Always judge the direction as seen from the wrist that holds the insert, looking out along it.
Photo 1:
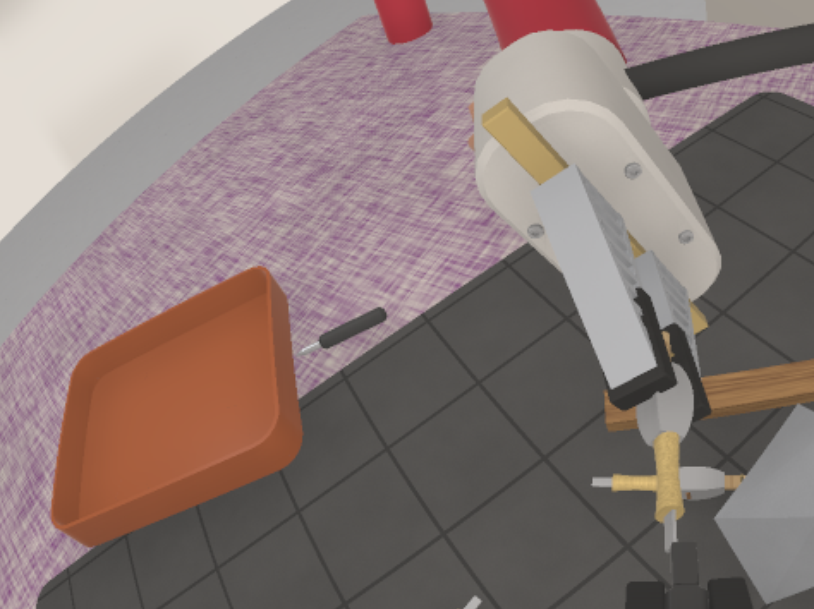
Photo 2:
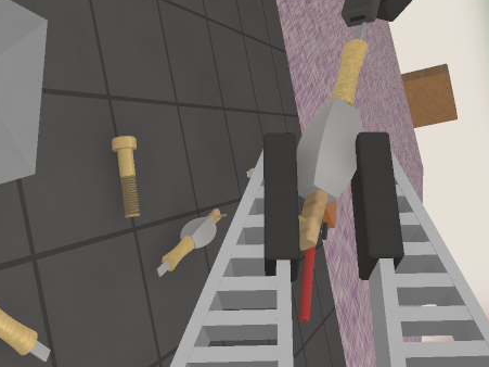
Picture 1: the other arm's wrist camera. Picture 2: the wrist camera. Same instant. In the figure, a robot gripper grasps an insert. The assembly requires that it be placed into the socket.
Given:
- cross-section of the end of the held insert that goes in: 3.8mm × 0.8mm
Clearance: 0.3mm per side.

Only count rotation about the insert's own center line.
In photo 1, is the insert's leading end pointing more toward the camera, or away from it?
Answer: Toward
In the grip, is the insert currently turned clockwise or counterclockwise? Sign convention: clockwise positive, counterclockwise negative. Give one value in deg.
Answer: 32
